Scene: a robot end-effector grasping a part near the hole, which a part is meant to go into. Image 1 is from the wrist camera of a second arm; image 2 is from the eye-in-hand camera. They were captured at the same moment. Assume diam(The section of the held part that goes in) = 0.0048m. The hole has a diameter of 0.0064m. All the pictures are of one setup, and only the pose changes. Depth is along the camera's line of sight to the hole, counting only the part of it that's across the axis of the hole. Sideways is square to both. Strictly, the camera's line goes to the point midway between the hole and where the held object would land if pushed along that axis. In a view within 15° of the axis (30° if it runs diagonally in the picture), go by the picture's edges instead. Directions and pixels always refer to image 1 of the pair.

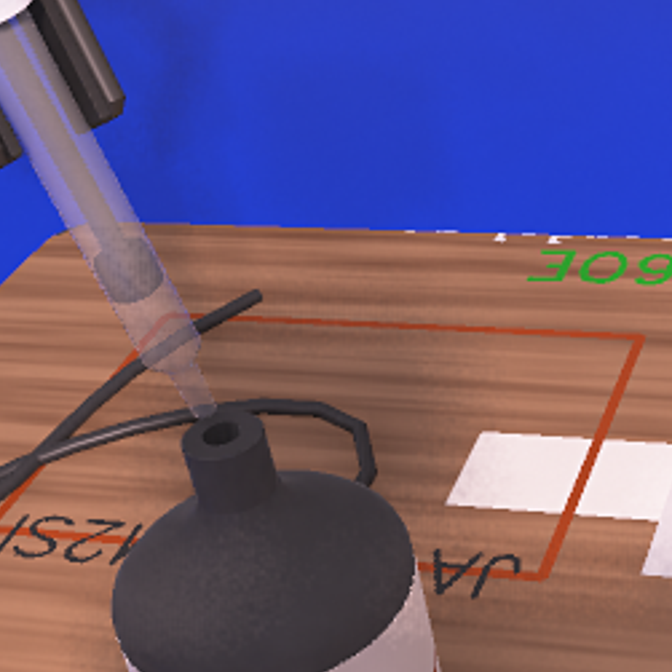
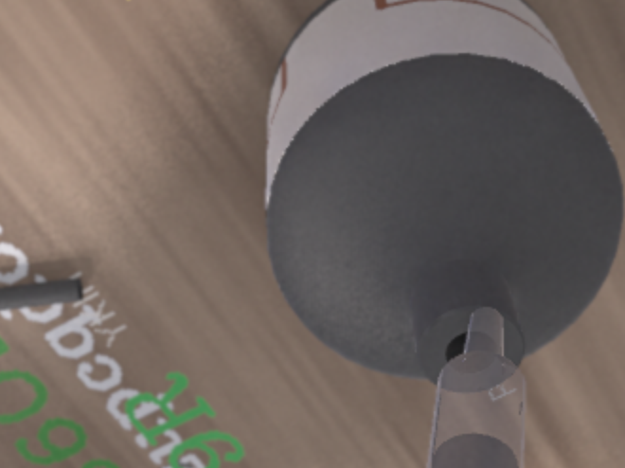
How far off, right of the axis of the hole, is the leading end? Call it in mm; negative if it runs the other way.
-1.4
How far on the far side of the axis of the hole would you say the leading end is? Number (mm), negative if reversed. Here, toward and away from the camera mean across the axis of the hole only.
5.7
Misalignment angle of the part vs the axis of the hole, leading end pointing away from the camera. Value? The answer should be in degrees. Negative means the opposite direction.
4
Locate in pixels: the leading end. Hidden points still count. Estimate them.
(205, 410)
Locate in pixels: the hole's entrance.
(221, 433)
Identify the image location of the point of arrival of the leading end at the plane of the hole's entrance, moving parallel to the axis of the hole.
(207, 417)

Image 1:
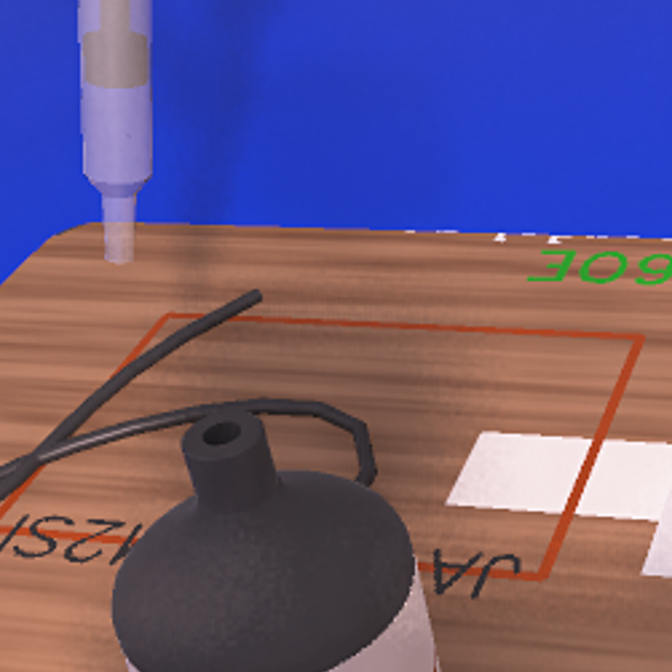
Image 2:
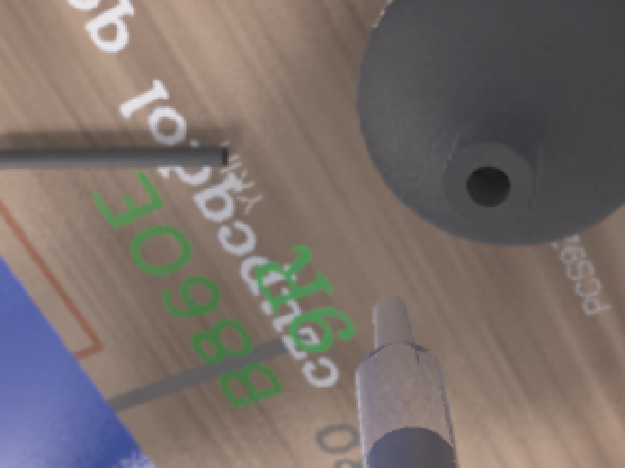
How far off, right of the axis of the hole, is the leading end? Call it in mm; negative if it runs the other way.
-7.0
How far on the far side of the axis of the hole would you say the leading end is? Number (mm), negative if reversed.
-2.7
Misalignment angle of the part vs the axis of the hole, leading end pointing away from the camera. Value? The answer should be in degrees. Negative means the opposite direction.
-5
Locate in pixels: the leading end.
(120, 258)
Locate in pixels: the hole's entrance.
(221, 433)
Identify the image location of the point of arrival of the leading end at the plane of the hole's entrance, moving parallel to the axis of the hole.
(181, 455)
